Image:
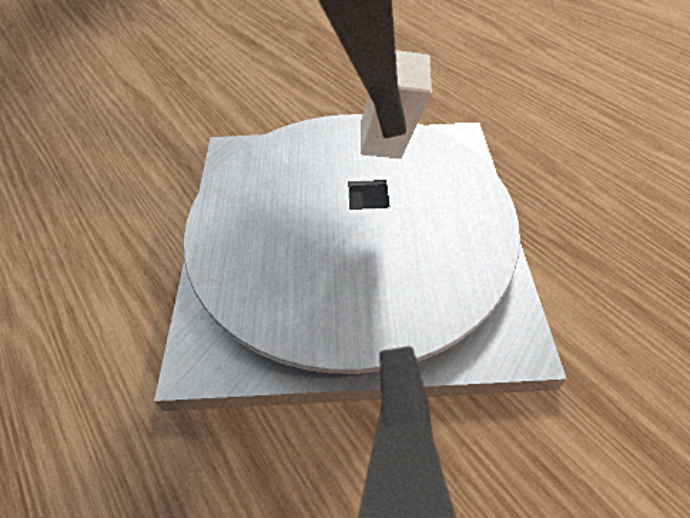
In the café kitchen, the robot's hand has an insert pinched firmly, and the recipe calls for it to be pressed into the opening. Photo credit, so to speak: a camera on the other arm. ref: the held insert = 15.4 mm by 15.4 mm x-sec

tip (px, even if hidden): (380, 140)
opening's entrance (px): (368, 194)
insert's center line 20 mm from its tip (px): (393, 106)
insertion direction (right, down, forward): [0.04, 0.63, 0.77]
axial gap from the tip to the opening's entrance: 33 mm
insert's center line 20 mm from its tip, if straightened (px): (381, 95)
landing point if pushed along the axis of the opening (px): (379, 201)
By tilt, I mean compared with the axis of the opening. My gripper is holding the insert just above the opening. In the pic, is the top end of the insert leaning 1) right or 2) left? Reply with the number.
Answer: 1
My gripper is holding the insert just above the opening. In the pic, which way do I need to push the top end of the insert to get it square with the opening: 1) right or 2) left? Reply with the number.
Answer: 2
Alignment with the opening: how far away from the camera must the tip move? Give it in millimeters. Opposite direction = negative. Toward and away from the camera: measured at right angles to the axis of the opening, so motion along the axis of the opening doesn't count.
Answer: 5
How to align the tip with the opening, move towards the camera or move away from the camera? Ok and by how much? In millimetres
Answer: 5 mm away
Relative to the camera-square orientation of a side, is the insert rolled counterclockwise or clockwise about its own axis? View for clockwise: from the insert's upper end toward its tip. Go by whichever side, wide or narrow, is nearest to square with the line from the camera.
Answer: counterclockwise
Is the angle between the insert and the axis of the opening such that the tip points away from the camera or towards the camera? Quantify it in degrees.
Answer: 15° away
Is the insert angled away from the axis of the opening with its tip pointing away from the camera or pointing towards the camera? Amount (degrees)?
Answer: 15° away
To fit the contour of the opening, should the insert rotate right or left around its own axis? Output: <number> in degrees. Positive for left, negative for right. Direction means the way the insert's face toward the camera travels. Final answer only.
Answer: -3
